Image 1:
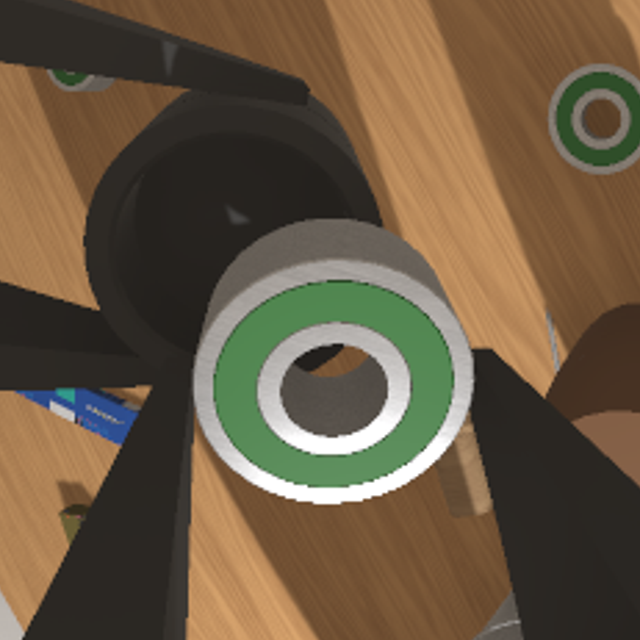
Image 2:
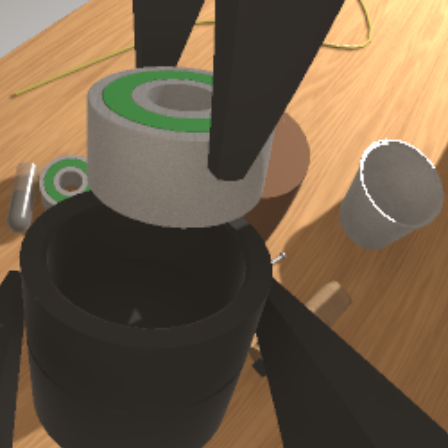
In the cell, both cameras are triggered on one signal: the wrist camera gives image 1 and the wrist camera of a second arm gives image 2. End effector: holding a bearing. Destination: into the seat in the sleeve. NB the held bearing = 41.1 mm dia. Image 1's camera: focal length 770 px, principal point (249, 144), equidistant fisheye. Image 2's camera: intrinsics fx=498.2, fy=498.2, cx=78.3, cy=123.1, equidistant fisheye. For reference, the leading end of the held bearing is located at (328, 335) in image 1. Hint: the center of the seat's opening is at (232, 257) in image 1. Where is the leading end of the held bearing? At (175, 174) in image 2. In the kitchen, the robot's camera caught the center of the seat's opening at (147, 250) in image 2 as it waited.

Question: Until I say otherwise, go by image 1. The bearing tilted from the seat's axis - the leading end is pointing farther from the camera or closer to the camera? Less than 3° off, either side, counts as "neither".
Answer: neither
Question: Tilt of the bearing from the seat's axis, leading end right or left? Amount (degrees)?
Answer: Right, 0.5°
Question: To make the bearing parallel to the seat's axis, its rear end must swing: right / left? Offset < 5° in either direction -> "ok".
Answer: ok
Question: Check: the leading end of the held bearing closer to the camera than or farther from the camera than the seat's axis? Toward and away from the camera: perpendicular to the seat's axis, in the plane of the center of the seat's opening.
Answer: Farther
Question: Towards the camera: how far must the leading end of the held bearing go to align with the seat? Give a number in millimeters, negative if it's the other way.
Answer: +11.1
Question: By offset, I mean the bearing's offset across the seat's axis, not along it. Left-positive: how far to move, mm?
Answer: 16.5 mm
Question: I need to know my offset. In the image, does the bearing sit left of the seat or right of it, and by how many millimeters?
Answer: Right of it, 16.5 mm
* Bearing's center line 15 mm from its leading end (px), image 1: (333, 378)
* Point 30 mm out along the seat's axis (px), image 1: (218, 331)
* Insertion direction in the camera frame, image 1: [0.04, -0.19, 0.98]
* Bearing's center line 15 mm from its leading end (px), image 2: (181, 115)
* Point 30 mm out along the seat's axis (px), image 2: (159, 117)
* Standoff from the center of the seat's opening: 7.6 mm
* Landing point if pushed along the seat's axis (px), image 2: (172, 202)
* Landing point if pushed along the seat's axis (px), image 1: (326, 317)
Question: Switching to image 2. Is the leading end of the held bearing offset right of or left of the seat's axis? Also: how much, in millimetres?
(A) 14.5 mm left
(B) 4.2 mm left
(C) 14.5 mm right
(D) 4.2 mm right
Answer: D
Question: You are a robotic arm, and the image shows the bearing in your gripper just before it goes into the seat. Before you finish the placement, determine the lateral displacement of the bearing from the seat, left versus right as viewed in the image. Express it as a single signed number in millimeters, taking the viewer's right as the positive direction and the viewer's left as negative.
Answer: +4.2 mm
